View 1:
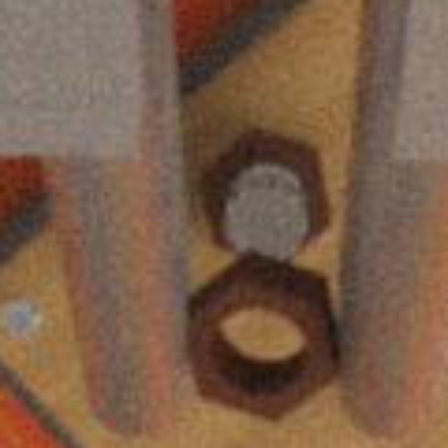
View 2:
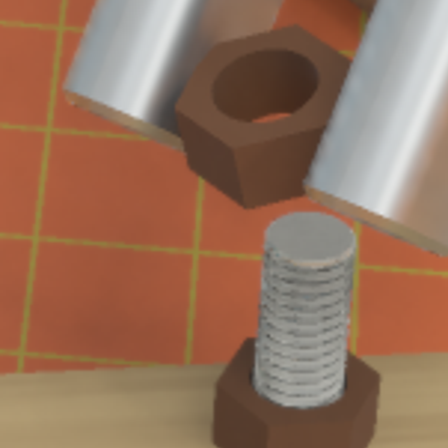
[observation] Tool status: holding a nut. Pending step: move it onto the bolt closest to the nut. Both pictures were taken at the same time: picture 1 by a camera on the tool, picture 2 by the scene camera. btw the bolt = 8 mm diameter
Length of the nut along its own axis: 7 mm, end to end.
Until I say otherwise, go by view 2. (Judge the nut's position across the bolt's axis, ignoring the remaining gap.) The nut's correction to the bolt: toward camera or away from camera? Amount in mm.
Away from camera, 6.0 mm.
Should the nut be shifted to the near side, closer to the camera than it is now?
No
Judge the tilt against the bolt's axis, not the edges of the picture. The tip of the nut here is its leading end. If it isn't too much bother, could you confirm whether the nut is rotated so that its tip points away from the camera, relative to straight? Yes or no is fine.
Yes
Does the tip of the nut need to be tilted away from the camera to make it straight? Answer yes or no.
no
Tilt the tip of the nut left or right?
Left
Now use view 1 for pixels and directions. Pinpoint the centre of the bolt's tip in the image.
(266, 224)
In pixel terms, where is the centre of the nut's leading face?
(266, 318)
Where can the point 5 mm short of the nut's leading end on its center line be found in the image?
(260, 343)
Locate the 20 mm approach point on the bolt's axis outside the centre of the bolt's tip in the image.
(265, 262)
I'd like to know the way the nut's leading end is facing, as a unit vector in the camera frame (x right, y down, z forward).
[0.07, -0.48, 0.87]
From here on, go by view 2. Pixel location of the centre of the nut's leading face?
(278, 149)
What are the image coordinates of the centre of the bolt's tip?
(310, 235)
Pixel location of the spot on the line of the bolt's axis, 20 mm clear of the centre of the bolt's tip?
(328, 26)
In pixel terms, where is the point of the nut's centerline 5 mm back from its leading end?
(268, 102)
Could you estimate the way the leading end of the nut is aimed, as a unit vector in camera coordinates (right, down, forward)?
[0.19, 0.63, 0.76]
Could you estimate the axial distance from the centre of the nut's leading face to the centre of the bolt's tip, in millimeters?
11.9 mm
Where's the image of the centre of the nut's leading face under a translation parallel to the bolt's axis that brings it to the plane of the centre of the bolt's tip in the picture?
(268, 273)
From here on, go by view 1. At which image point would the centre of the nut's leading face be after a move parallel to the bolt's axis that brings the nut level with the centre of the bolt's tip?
(266, 293)
